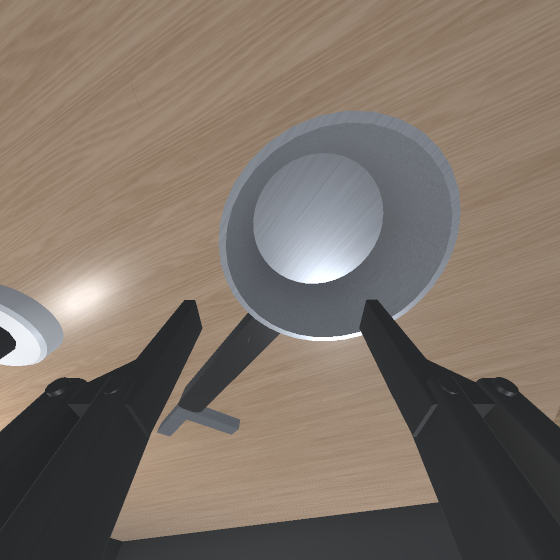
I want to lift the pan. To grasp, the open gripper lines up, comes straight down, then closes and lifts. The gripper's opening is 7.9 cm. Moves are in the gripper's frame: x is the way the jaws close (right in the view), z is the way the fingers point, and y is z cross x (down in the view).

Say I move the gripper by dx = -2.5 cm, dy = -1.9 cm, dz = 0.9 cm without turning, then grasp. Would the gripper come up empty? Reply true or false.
true

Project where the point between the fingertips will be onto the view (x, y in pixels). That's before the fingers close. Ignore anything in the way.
(227, 272)

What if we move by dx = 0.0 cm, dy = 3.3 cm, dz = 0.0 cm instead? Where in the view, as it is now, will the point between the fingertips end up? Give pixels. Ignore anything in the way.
(280, 360)

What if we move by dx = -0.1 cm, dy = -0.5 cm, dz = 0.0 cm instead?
(279, 305)

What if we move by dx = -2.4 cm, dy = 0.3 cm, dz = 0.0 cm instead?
(232, 320)

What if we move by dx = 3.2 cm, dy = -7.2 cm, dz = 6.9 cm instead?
(332, 148)

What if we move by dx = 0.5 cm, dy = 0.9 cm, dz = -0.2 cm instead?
(290, 332)

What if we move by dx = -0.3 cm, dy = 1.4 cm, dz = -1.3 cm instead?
(273, 356)

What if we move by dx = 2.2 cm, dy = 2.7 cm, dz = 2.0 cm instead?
(315, 326)
